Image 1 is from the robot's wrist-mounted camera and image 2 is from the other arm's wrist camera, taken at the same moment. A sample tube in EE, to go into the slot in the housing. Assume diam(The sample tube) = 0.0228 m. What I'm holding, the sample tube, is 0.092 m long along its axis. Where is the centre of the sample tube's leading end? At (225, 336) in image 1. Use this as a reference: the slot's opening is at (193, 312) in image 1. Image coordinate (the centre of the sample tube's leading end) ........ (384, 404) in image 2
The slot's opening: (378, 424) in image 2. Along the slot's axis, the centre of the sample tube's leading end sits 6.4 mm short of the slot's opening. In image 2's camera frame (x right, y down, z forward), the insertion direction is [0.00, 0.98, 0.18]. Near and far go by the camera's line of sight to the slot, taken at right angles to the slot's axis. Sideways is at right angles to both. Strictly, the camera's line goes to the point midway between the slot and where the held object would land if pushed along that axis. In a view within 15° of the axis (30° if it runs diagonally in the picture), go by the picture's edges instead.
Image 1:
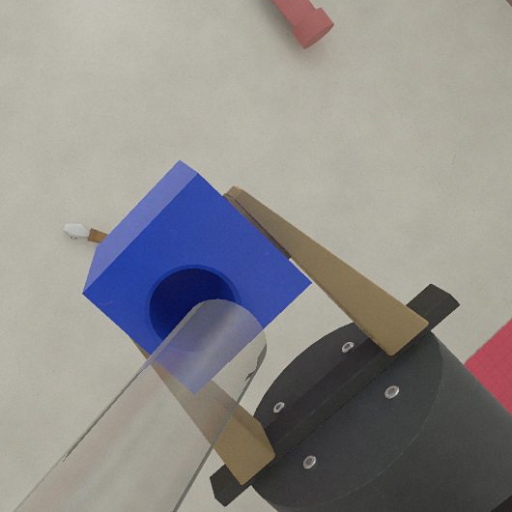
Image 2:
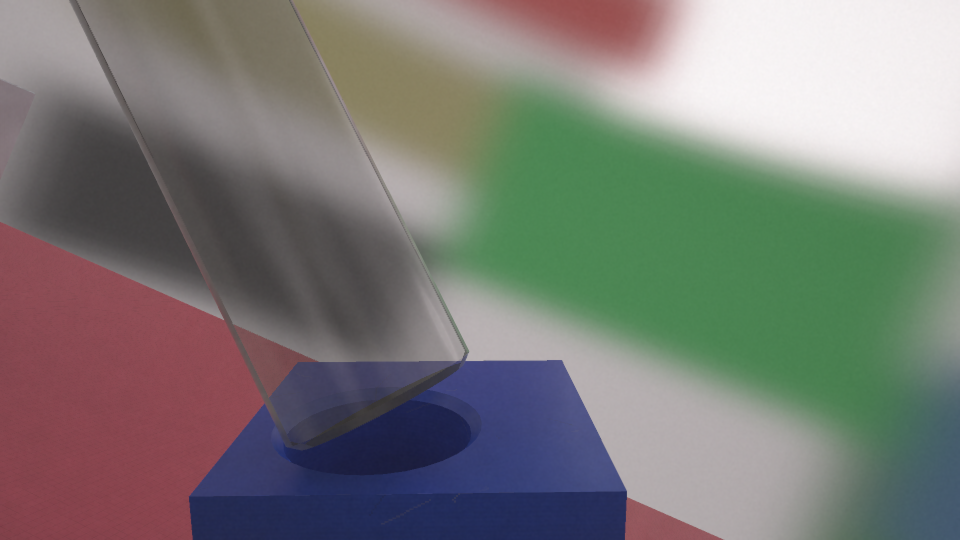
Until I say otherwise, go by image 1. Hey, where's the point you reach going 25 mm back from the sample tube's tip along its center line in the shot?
(189, 387)

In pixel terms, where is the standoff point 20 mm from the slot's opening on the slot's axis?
(201, 336)

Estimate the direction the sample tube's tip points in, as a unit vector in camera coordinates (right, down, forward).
[0.49, -0.36, 0.80]

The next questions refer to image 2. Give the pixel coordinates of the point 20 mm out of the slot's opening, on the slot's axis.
(374, 273)

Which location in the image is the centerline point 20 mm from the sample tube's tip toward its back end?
(307, 248)

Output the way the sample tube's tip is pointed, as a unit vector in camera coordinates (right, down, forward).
[0.45, 0.89, -0.04]

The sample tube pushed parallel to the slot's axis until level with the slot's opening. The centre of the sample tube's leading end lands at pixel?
(385, 456)

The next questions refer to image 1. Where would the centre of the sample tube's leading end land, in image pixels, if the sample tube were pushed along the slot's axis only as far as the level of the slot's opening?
(221, 328)

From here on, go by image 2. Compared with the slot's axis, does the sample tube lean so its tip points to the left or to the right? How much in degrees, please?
24 degrees right

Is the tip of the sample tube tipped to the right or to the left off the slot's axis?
right

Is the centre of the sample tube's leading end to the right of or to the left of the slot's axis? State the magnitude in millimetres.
0.7 mm right

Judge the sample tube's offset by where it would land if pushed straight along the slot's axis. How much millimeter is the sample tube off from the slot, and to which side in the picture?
0.7 mm to the right

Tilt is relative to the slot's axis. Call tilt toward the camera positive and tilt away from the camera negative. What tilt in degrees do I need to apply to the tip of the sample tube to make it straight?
-17°

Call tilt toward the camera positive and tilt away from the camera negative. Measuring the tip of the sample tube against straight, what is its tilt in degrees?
+17°

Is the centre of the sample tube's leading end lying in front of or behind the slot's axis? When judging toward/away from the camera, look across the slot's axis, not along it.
in front

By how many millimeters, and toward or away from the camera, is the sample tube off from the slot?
9.3 mm toward the camera.

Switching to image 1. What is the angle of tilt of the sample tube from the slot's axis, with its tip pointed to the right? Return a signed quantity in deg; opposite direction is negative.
29

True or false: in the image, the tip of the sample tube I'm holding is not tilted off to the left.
True
